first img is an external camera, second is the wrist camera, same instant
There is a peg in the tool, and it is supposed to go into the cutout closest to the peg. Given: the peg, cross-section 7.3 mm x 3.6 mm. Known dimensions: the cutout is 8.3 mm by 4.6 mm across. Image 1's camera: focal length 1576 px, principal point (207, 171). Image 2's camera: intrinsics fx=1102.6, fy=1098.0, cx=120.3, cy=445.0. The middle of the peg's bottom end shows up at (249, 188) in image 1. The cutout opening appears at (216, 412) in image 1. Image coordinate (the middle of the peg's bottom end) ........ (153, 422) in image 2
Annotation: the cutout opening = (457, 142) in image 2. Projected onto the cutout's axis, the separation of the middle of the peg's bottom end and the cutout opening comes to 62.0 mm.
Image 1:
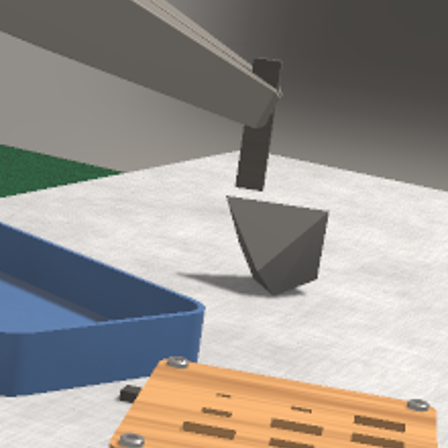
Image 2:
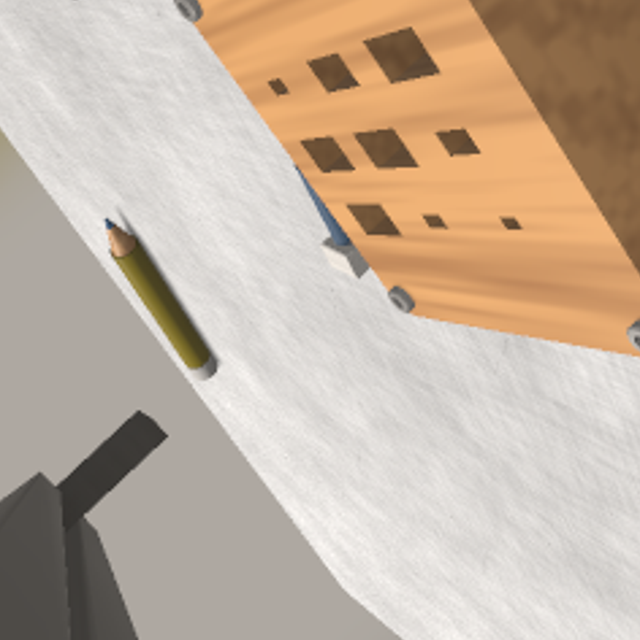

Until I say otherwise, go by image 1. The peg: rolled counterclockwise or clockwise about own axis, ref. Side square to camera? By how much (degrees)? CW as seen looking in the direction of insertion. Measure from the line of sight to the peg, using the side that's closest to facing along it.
Unclear from this view: somewhere between 33.0 degrees clockwise and 1.0 degrees counterclockwise. A closer look or another angle would help.
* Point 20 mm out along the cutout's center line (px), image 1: (227, 341)
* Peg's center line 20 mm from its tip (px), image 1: (260, 113)
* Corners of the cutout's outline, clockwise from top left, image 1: (202, 407), (232, 412), (230, 417), (200, 412)
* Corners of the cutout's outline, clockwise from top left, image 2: (434, 132), (465, 128), (481, 153), (450, 156)
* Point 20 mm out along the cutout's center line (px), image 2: (360, 231)
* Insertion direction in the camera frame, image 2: [0.73, -0.68, 0.06]
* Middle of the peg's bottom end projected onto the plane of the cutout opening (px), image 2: (457, 141)
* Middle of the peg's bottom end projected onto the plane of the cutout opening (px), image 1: (216, 412)
